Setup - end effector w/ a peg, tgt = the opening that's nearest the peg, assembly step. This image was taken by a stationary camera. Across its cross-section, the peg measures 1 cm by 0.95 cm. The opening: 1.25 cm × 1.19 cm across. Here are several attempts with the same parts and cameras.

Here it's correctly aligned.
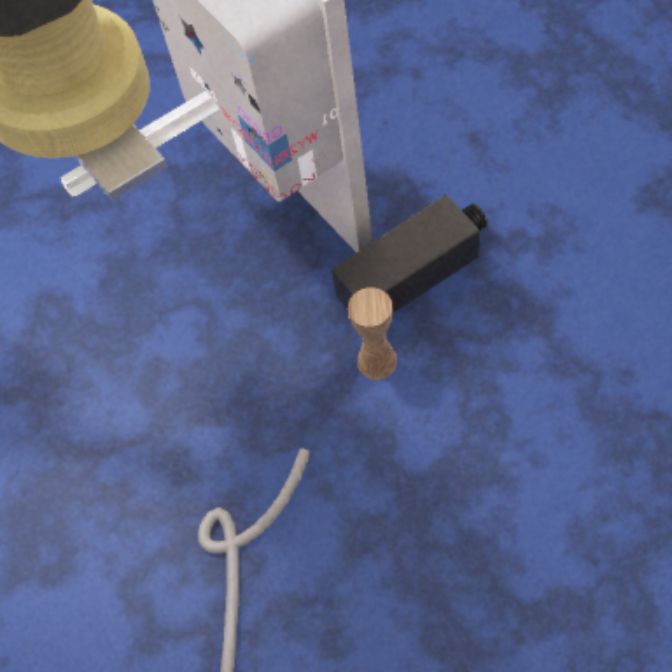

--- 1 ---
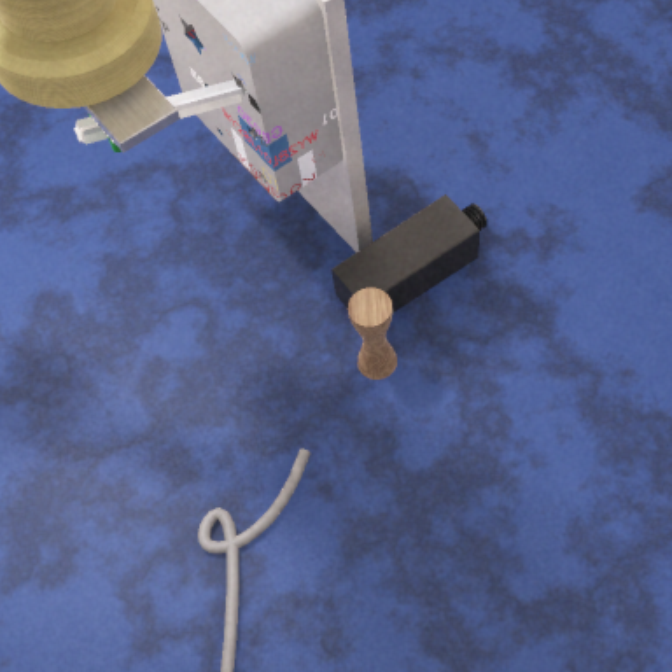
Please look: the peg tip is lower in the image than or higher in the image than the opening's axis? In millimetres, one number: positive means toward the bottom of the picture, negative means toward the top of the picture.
+1.8

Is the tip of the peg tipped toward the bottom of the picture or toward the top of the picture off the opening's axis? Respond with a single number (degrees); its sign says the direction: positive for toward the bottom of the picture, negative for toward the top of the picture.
+14
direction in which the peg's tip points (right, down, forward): [0.74, -0.32, 0.59]

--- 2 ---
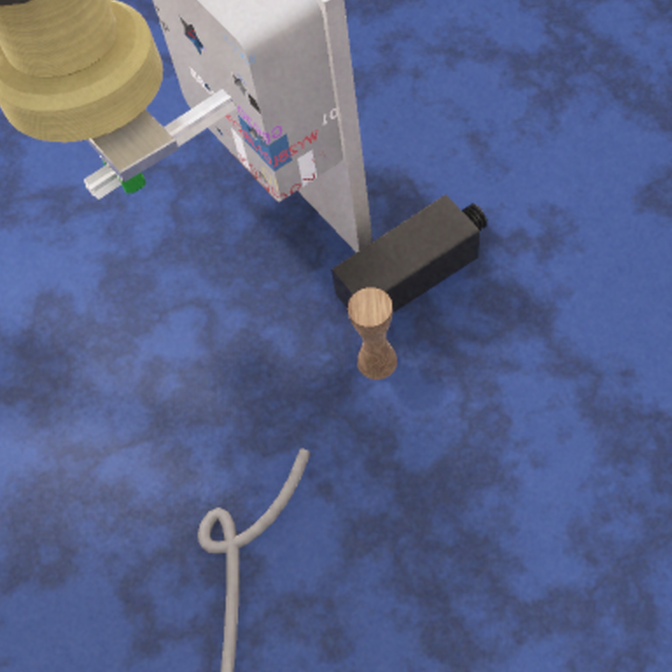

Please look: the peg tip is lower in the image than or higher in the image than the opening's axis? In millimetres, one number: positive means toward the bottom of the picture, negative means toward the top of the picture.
+2.7

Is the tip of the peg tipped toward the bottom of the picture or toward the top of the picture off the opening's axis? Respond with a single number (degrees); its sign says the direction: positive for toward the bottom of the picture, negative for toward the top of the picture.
-2
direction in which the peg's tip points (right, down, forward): [0.72, -0.59, 0.37]

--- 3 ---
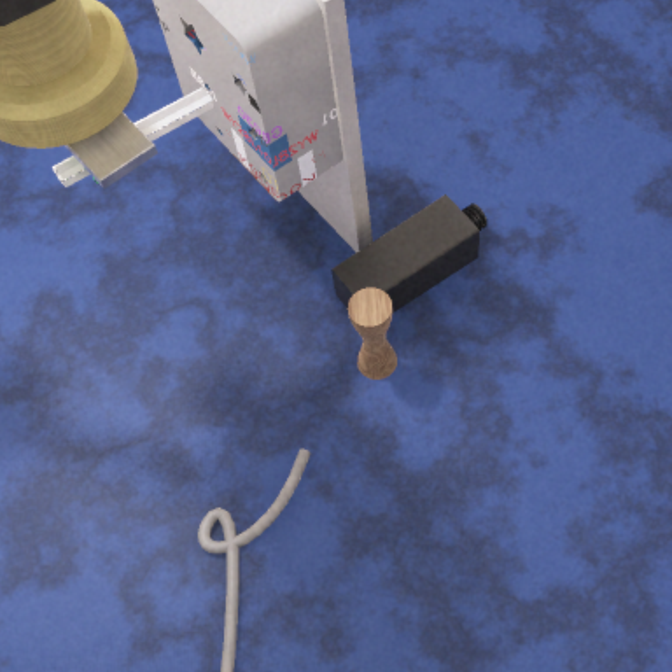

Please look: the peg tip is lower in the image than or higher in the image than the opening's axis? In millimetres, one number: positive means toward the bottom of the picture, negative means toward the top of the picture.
-2.7

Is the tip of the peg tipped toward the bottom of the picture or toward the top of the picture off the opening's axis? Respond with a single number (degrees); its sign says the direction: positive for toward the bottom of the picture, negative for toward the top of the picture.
+3
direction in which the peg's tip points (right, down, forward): [0.77, -0.52, 0.38]

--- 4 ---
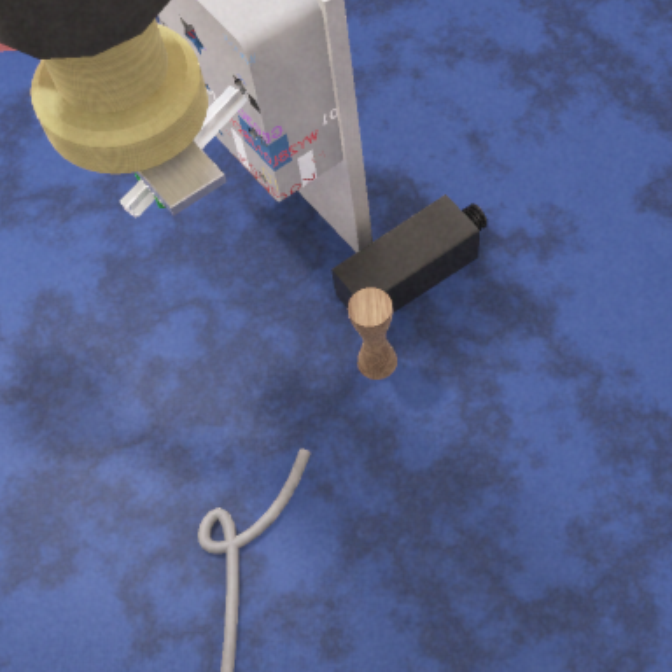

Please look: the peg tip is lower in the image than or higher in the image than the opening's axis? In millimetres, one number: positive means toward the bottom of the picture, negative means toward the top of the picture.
+3.0

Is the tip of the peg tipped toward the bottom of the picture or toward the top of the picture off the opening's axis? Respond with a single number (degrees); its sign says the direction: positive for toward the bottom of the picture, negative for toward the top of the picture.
-14
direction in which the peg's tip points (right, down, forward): [0.55, -0.74, 0.38]

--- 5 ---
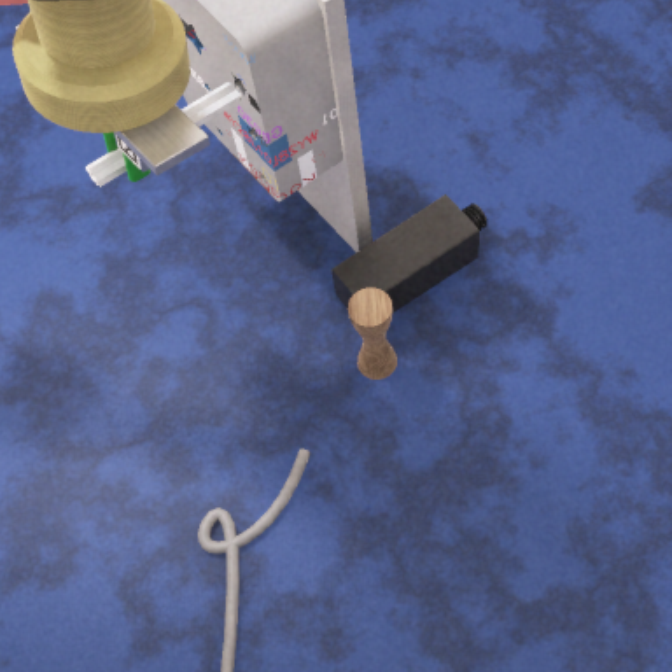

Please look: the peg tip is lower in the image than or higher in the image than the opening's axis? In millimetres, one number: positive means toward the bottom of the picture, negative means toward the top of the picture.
+1.1
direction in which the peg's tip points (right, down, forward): [0.75, -0.55, 0.36]

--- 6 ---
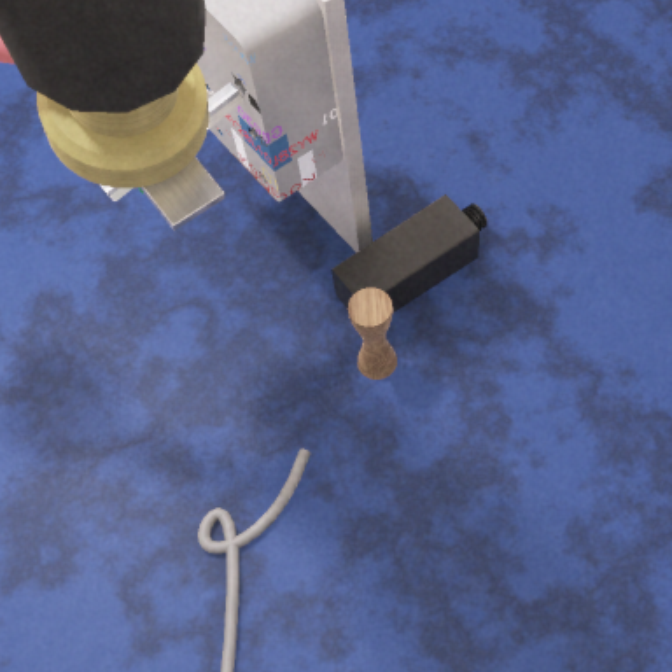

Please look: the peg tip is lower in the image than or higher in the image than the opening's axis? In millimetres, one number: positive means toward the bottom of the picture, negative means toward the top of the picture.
+1.9

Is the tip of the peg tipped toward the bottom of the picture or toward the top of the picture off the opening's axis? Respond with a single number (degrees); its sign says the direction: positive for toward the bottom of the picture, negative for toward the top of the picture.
-7
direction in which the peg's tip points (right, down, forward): [0.73, -0.64, 0.24]

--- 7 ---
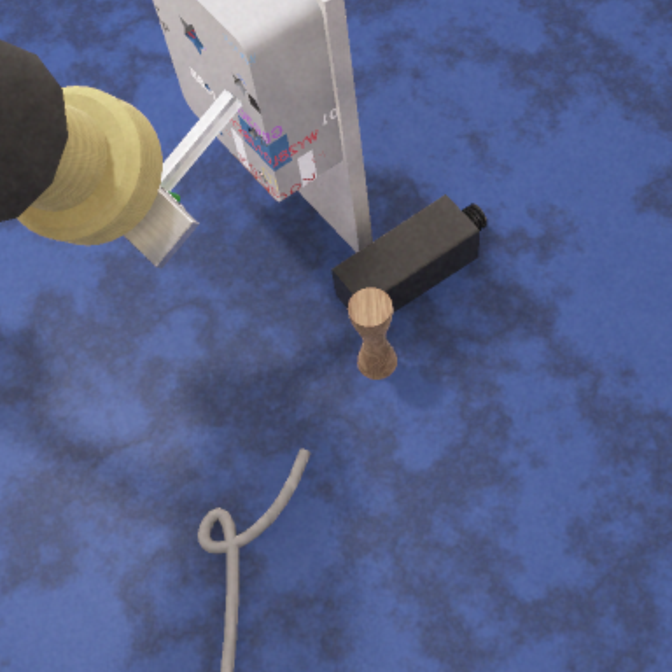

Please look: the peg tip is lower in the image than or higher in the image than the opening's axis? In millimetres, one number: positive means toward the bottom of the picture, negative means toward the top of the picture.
+3.2

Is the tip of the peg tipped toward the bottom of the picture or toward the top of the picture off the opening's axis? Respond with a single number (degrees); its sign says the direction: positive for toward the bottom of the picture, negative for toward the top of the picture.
-18
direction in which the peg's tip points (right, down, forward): [0.65, -0.76, -0.04]
